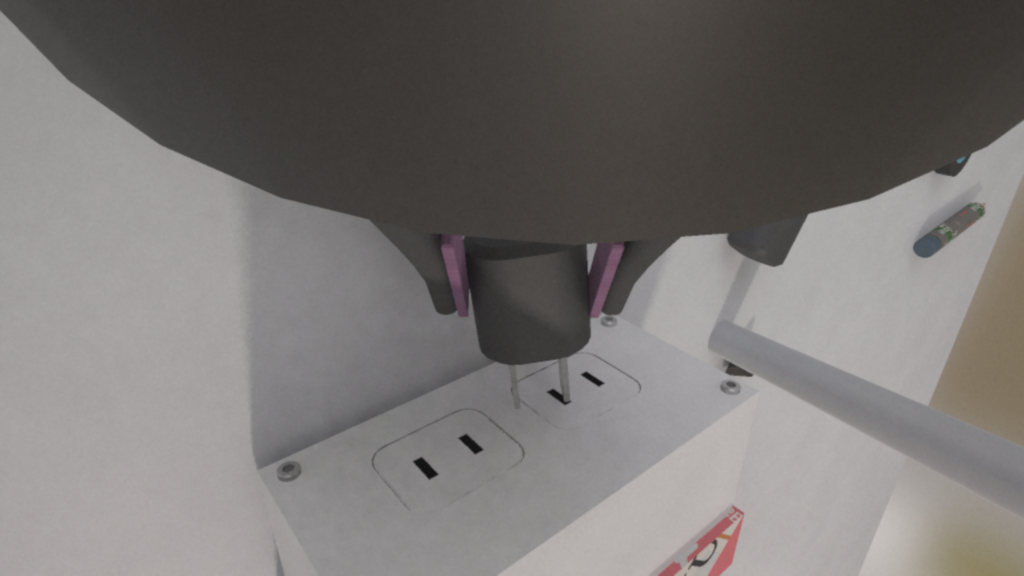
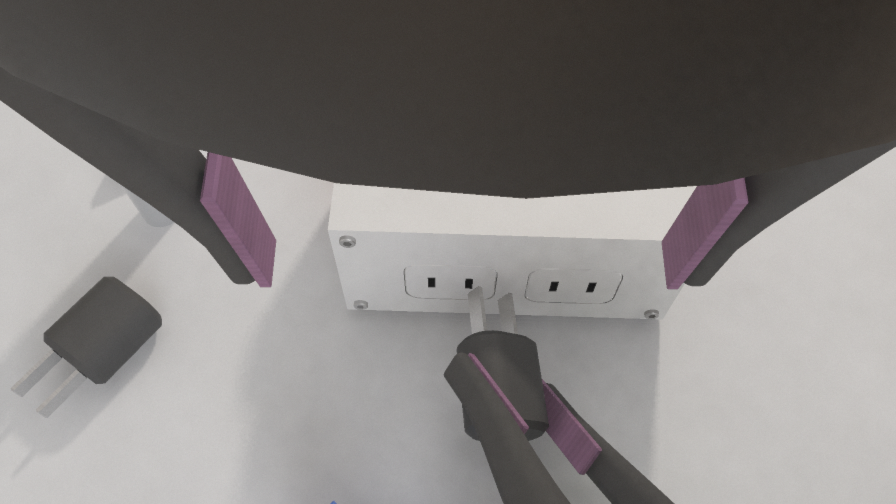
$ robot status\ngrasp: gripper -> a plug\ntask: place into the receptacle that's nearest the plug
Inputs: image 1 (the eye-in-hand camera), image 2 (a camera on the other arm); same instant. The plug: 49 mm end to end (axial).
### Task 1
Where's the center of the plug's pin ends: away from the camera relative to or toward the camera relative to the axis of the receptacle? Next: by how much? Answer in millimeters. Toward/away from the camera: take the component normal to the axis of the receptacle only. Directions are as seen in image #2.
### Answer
Toward, 0.3 mm
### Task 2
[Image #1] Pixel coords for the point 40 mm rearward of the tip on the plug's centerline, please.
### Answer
(526, 262)
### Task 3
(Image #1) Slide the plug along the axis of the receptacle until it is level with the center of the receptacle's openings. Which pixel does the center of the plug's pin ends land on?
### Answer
(540, 408)
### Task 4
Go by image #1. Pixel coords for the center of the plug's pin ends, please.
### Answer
(540, 397)
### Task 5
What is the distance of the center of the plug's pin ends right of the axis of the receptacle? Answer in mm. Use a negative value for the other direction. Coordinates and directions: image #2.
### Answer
13.5
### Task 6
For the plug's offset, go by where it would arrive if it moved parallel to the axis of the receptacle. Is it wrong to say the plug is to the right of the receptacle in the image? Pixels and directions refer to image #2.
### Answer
No
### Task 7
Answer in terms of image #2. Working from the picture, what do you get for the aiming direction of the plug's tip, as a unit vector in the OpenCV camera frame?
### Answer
[-0.09, -0.87, 0.48]
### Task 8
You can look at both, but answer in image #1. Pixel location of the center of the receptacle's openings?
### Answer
(576, 387)
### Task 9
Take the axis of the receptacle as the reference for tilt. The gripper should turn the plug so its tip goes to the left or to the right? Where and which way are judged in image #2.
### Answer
So the tip goes to the right.
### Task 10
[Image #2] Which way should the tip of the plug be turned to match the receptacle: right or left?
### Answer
Right
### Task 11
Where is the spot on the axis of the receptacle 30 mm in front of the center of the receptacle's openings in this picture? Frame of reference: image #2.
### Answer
(447, 366)
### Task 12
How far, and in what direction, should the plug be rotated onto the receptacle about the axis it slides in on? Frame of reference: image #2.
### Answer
33.0 degrees counterclockwise
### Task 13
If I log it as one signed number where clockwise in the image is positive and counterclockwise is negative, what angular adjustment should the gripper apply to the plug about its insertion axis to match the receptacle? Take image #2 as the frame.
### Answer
-33.0°
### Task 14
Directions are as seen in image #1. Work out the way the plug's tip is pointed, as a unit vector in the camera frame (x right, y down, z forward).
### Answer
[0.10, 0.85, 0.52]
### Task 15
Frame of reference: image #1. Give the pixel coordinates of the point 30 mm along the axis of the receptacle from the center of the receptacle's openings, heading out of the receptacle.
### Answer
(581, 290)
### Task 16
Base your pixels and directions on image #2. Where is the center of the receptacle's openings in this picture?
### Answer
(450, 283)
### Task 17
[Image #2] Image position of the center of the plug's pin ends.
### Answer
(489, 292)
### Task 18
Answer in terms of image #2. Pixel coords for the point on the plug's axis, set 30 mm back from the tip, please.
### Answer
(500, 377)
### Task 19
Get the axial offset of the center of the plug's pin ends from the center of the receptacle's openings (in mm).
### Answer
3.5 mm
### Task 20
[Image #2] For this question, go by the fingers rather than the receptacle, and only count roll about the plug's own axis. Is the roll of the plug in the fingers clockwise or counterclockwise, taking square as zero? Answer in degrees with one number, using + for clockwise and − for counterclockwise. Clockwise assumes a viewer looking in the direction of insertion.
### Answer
-6.6
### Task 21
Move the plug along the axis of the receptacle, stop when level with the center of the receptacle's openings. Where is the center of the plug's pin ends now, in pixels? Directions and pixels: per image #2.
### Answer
(489, 283)
